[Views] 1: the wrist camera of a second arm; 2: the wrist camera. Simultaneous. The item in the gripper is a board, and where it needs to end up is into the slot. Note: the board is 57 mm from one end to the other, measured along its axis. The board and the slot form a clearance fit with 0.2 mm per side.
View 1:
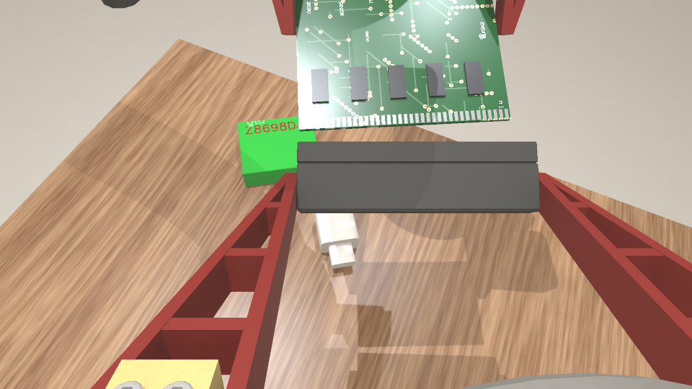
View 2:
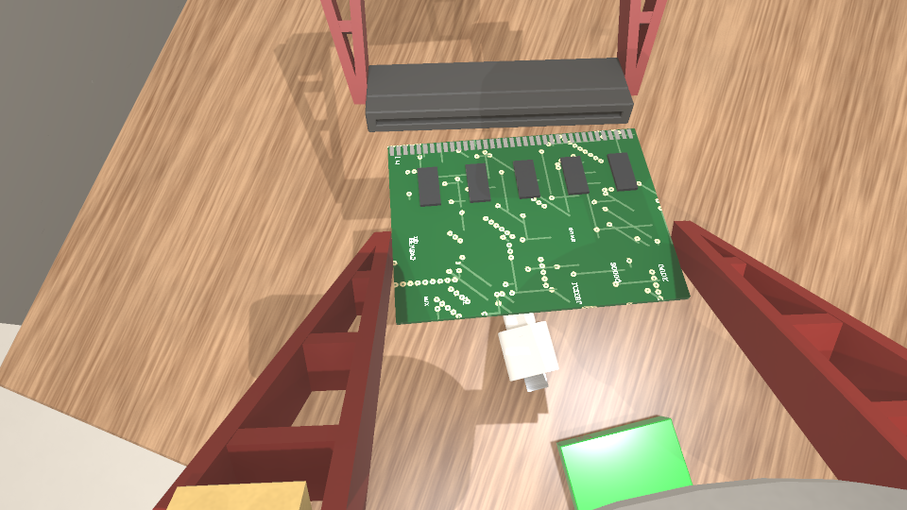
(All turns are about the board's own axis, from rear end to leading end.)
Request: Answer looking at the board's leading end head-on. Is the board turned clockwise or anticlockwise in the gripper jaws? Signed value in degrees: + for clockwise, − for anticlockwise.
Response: -0.2
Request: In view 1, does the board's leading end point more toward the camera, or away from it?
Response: toward
